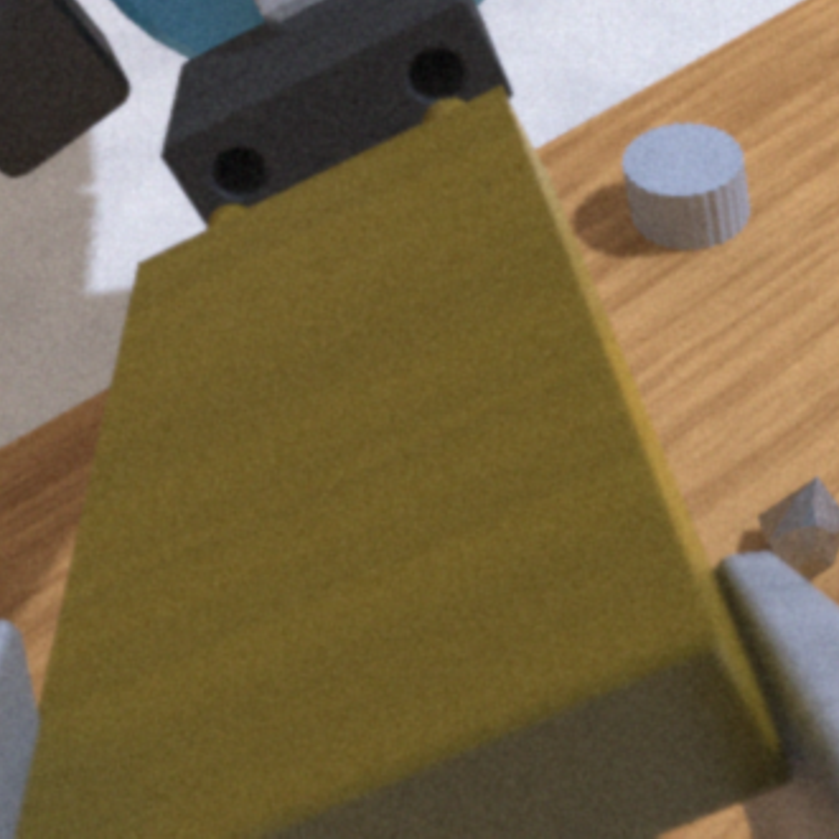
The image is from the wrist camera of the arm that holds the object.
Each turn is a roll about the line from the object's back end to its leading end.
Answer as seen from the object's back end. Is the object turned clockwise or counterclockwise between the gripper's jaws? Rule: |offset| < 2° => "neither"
Counterclockwise
